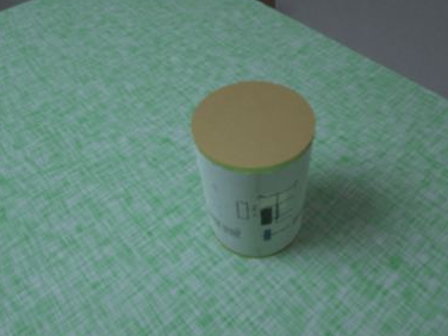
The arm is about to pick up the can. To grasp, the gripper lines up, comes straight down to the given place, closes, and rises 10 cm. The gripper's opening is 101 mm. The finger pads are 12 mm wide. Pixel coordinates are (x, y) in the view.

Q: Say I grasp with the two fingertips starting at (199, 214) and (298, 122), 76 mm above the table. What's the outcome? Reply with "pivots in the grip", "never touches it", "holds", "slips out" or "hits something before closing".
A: holds
